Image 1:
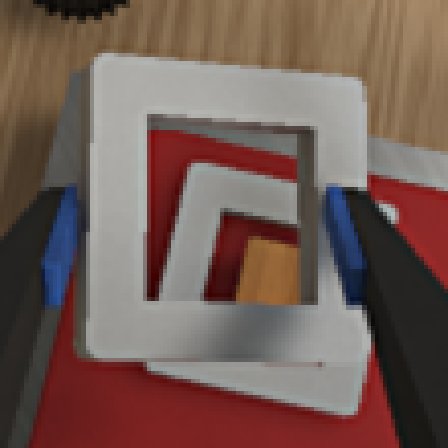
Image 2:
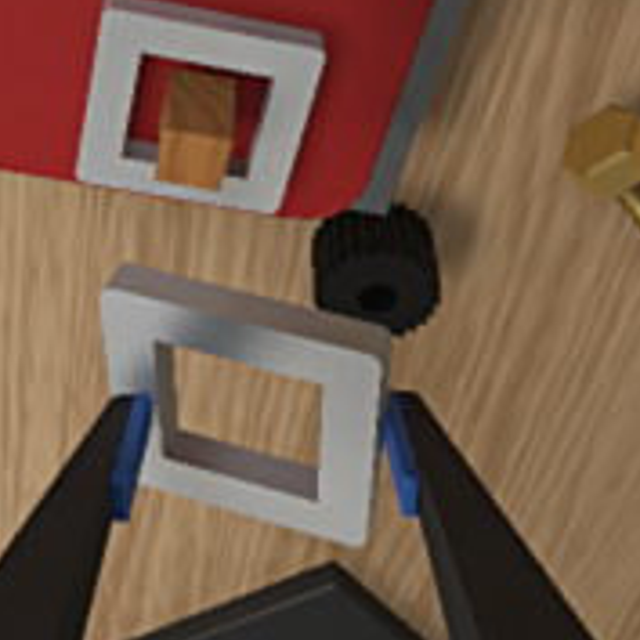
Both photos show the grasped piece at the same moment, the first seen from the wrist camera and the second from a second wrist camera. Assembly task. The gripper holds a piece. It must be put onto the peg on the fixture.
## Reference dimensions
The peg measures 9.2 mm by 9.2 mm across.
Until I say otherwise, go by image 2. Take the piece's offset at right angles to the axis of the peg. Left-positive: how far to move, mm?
8 mm
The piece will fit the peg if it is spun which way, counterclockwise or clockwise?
clockwise
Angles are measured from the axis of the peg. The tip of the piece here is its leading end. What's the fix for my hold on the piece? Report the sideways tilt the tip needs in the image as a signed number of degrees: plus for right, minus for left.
-21°
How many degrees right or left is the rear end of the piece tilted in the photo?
21° left.
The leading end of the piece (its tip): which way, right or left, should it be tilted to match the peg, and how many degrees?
Left, 21°
